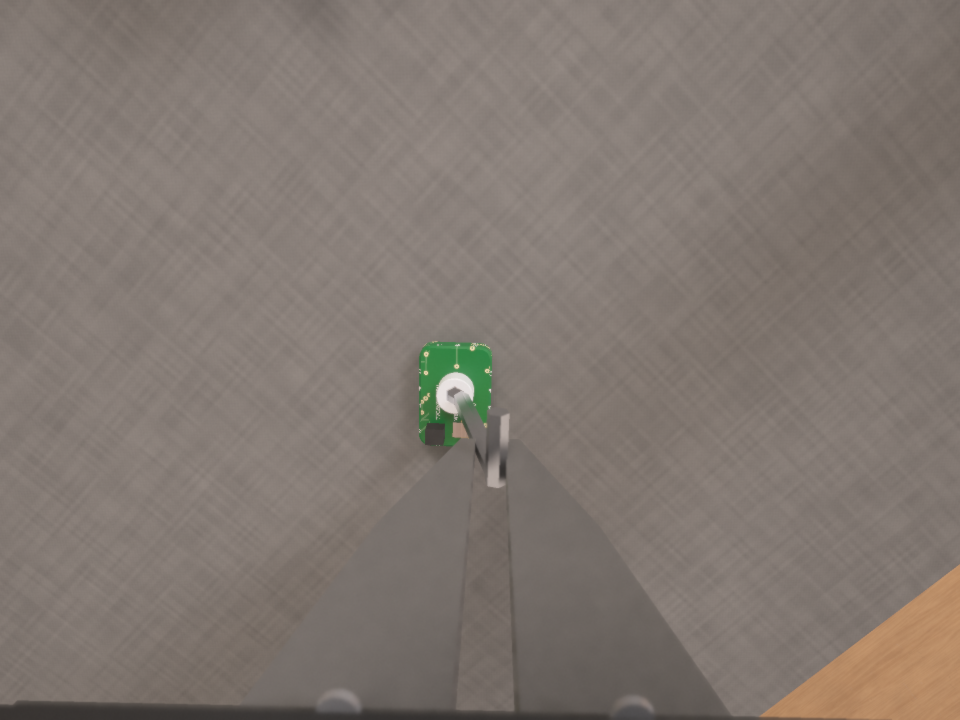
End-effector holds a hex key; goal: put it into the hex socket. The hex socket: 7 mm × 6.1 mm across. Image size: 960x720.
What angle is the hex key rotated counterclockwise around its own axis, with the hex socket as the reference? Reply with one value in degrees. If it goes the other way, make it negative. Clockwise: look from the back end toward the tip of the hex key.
1
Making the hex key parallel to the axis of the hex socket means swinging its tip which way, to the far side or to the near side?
far side
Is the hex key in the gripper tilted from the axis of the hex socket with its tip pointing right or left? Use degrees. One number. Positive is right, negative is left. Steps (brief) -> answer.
Tip at (461, 398)
50 mm back along its center line: (492, 464)
If it were straight, that would be at (451, 450)
The difference has a component of 43.4 px right
At about 3.43 px/mm, that's 43.4 / 3.43 = 12.7 mm
Its back end leans asin(12.7 / 50) = 15° that way, so its tip points left
Final answer: -15
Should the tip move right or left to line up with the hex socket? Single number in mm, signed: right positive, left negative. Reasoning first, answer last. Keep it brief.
Tip at (461, 398), hex socket at (454, 396)
Gap along the axis ≈ 1.8 mm
Pushed straight in, it lands at (461, 397)
Its miss has a component of 6.7 px right
Scale that way ≈ 2.66 px/mm
Offset = 6.7 / 2.66 = 2.5 mm
Final answer: -2.5
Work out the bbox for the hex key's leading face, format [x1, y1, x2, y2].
[453, 390, 468, 405]
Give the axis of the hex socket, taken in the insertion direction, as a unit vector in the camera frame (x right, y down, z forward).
[0.01, -0.23, 0.97]
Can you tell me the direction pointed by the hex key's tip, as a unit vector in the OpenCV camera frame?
[-0.23, -0.32, 0.92]
